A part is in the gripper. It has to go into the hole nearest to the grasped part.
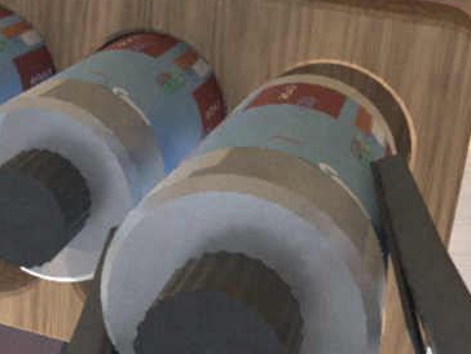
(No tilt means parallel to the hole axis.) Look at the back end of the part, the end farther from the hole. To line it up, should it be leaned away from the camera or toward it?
Away
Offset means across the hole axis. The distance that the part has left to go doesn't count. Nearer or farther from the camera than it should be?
nearer
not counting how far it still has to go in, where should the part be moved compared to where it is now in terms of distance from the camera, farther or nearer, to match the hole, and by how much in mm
farther, 4 mm
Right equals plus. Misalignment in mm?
-3 mm
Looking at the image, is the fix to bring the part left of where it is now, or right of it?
The fix is to bring it right.
